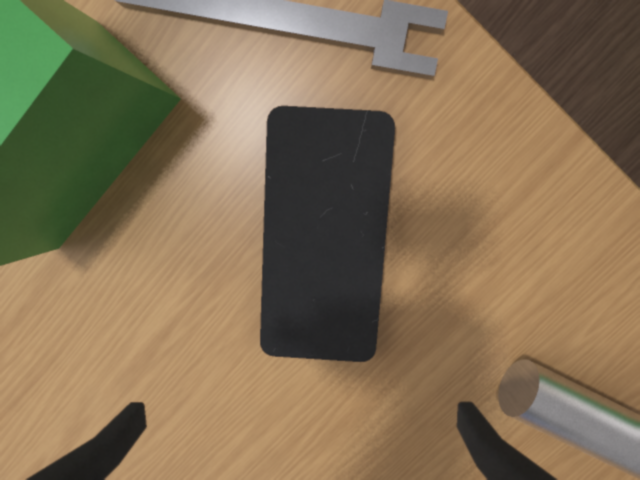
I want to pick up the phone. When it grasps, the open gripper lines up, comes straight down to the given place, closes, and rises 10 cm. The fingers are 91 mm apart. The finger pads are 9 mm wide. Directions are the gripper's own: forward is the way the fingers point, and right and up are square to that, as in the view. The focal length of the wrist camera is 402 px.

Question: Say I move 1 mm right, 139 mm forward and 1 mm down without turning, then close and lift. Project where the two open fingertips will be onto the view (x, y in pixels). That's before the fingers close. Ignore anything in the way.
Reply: (246, 283) and (389, 282)

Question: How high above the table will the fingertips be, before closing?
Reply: 6 mm

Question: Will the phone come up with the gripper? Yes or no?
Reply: Yes

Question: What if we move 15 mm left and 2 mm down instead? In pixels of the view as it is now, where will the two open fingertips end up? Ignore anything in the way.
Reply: (97, 423) and (405, 423)

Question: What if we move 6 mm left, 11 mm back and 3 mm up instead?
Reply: (103, 431) and (445, 431)

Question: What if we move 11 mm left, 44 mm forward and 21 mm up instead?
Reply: (163, 301) and (395, 299)

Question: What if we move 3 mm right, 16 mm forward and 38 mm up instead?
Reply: (165, 277) and (454, 274)

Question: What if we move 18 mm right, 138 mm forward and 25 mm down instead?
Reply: (274, 321) and (416, 320)

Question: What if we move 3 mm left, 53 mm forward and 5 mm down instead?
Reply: (197, 350) and (411, 349)

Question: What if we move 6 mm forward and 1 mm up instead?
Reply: (154, 400) and (450, 400)
